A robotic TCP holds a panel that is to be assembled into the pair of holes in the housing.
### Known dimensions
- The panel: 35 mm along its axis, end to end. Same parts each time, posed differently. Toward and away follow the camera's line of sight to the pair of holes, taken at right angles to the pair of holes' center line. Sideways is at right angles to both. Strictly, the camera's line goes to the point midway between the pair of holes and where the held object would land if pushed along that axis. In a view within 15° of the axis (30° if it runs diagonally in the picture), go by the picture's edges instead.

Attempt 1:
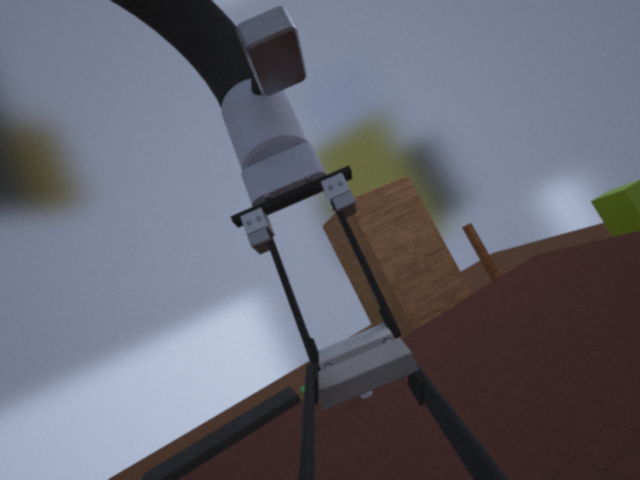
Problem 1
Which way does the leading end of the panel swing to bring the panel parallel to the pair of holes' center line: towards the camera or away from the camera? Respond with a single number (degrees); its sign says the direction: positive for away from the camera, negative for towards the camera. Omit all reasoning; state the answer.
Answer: 0
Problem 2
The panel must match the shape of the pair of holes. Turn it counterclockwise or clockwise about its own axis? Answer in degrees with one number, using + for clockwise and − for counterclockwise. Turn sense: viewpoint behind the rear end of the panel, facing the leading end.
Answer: 0
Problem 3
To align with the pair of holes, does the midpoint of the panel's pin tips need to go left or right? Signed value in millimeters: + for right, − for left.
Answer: 0.0
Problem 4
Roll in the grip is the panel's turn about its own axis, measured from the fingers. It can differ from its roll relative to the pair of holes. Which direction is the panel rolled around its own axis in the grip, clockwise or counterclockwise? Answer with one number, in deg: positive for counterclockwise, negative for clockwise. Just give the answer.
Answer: 24
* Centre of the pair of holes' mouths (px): x=358, y=355
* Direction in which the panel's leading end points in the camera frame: [0.01, -0.02, 1.00]

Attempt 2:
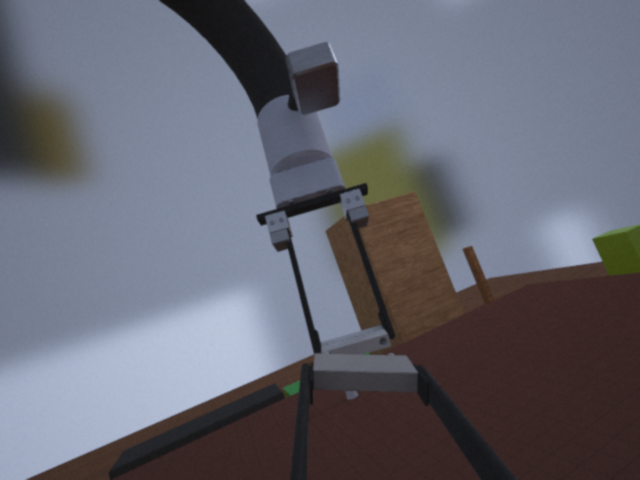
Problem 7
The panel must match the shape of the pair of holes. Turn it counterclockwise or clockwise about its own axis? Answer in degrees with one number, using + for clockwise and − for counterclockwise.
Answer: -17
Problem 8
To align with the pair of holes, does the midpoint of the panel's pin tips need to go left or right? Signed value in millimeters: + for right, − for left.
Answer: 0.3
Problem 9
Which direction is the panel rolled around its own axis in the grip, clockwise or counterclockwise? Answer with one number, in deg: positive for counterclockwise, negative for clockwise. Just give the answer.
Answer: 0
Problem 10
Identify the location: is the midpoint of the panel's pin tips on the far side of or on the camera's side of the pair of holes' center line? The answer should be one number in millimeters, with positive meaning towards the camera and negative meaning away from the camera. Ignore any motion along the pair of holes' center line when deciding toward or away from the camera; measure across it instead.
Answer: 7.0
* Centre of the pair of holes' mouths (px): x=356, y=349
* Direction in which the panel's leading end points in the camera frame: [0.03, -0.01, 1.00]

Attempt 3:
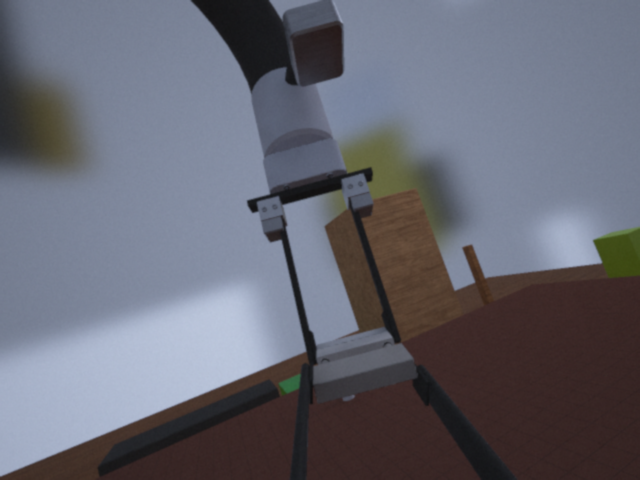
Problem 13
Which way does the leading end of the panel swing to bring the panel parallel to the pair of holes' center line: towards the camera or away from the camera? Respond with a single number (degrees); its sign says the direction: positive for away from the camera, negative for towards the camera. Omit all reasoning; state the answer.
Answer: 0
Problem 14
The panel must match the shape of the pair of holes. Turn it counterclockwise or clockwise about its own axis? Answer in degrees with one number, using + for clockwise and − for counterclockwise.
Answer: 0
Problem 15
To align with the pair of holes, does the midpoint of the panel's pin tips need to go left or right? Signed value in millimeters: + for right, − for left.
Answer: 0.0
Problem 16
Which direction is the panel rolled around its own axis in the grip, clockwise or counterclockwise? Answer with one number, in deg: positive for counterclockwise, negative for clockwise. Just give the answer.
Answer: 16
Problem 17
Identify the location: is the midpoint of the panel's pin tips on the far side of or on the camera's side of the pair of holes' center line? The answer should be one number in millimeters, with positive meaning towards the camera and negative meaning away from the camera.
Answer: 0.0
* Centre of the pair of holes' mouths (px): x=356, y=354
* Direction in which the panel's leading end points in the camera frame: [0.00, -0.02, 1.00]

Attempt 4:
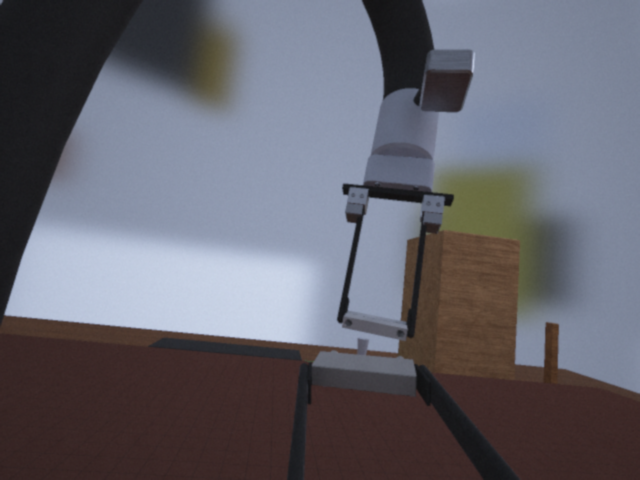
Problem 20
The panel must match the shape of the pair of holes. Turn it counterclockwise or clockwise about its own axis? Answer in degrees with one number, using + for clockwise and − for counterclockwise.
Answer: 7
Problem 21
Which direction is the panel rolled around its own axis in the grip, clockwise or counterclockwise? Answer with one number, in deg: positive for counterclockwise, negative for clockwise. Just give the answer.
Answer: 0
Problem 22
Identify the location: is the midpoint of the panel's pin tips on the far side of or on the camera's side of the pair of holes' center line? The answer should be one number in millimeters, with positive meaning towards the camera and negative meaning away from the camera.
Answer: -4.3
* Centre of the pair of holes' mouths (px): x=373, y=328
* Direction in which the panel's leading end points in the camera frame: [0.22, 0.01, 0.97]

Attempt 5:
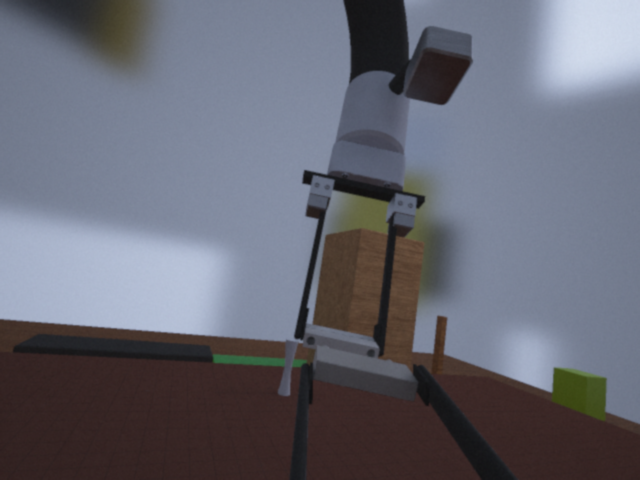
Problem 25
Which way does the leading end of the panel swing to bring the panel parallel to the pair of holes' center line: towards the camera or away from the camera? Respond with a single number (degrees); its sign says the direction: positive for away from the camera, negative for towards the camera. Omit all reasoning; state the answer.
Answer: -1
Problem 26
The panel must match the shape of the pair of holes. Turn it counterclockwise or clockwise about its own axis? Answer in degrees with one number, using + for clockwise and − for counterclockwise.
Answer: 0
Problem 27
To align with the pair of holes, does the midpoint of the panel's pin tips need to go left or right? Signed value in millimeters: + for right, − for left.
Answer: -7.3
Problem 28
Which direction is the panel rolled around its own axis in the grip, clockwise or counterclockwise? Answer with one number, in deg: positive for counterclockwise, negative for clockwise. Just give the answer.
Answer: -12
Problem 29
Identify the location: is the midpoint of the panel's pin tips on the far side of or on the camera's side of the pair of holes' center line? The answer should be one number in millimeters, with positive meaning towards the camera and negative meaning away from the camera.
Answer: -4.8
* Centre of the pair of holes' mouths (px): x=341, y=347
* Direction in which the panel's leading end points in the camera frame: [0.00, 0.00, 1.00]

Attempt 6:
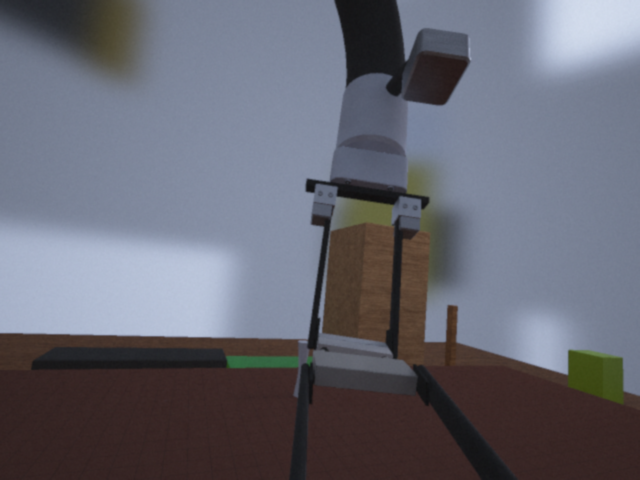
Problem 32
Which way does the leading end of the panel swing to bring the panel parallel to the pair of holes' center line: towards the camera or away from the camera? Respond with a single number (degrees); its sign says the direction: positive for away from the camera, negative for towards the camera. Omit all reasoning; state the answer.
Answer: -1
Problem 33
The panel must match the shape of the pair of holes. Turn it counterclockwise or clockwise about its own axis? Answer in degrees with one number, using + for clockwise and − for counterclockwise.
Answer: 1
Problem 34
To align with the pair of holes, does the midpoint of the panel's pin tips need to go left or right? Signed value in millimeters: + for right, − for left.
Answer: 0.7
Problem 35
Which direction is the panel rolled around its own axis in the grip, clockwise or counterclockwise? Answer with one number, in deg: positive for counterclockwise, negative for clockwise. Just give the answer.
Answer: -7
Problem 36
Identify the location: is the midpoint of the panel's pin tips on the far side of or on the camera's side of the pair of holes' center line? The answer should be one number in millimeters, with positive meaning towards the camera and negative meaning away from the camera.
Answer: 3.9
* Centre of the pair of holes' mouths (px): x=354, y=356
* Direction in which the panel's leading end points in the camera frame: [-0.06, 0.02, 1.00]

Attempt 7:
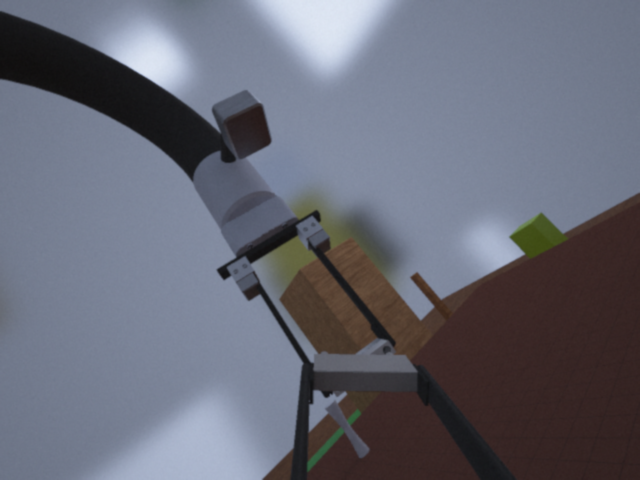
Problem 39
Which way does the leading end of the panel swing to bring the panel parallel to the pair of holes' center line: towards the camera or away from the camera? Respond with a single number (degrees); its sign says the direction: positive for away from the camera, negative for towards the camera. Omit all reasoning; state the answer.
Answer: 0
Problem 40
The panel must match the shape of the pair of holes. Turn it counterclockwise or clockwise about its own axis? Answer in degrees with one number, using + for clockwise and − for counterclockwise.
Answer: -33
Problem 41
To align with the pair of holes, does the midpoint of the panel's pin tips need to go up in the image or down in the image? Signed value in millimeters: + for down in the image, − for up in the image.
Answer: 4.8
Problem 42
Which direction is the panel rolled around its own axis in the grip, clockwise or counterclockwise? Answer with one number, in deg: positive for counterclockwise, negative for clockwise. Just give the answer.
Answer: 0
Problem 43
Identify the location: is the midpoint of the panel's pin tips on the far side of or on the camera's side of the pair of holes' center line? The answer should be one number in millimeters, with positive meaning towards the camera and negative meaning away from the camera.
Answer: 11.7
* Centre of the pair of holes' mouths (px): x=363, y=368
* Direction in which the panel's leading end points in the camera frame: [0.00, -0.02, 1.00]

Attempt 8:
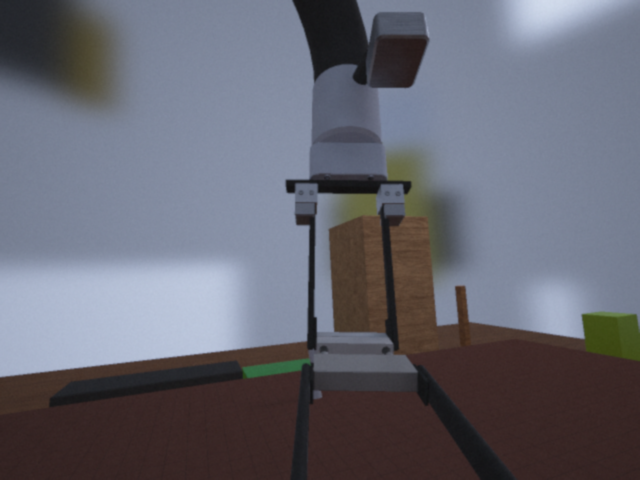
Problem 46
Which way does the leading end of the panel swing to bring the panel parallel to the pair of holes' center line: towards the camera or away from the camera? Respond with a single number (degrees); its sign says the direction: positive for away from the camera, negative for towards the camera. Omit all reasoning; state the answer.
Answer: 0
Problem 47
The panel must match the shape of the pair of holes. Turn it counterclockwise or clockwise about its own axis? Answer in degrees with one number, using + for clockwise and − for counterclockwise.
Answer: 0
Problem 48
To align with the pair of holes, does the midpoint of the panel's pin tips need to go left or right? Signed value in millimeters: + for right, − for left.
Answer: 0.0
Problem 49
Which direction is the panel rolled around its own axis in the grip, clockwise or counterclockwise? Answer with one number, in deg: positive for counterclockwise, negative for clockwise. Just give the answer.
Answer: 0
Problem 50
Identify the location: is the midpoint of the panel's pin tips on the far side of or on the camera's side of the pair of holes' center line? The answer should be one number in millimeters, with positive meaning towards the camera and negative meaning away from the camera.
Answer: 0.0
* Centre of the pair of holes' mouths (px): x=355, y=350
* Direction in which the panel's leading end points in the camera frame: [0.00, -0.02, 1.00]
